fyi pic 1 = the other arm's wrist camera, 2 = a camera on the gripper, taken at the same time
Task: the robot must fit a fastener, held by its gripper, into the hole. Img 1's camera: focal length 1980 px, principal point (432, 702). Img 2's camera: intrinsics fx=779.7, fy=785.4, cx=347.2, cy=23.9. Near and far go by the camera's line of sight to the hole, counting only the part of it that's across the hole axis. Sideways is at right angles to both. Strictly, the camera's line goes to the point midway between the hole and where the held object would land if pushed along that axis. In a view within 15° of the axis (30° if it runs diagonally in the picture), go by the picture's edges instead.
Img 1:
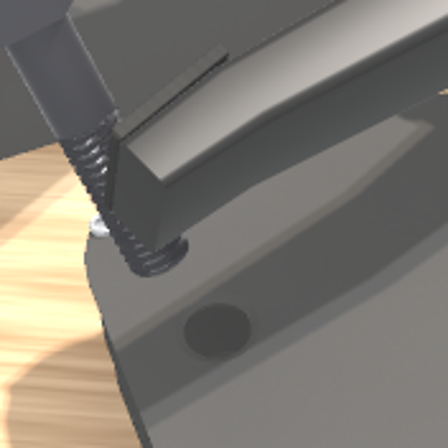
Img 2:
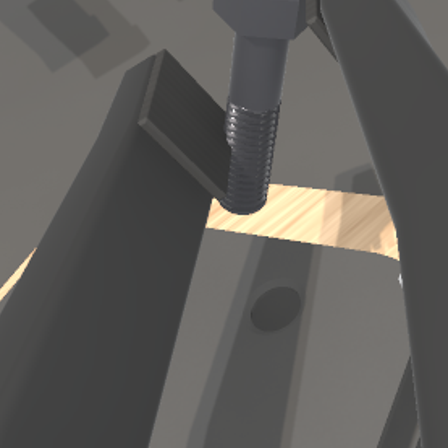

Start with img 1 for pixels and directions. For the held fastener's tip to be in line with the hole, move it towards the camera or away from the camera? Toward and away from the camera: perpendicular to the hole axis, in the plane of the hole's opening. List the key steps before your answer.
Img 1: tip at (160, 257), hole at (217, 327)
Img 2: tip at (241, 198), hole at (274, 305)
Let g be the gap along the axis, d the offset away from img 1's camera, and s the offset to the right in img 1
s ≈ -6.2 mm
In img 1 it looks 11.5 mm out along the axis: 0.6 g + 0.8 d + 0.01 s = 11.5
In img 2 it looks 20.8 mm out along the axis: 0.69 g - 0.61 d - 0.4 s = 20.8
Solving: g = 23.6 mm, d = -3.3 mm
Answer: away
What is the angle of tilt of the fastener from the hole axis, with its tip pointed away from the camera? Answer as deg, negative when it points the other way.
-20
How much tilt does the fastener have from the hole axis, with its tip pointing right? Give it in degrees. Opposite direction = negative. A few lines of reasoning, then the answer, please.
Tip at (160, 257)
30 mm back along its center line: (67, 87)
If it were straight, that would be at (128, 119)
The difference has a component of 54.2 px left
At about 7.29 px/mm, that's 54.2 / 7.29 = 7.4 mm
Its tail end leans asin(7.4 / 30) = 14° that way, so its tip points right
Answer: 14
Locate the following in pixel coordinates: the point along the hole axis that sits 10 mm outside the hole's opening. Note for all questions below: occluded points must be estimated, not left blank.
(209, 288)
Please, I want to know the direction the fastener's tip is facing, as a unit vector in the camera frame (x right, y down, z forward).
[0.34, 0.63, 0.70]
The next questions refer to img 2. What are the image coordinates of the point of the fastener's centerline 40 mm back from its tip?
(263, 25)
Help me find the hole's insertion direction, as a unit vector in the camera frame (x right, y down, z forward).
[0.27, 0.82, 0.51]
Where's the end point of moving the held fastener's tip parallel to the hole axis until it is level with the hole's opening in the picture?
(279, 277)
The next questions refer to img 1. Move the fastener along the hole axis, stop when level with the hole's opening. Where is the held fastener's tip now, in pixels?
(182, 351)
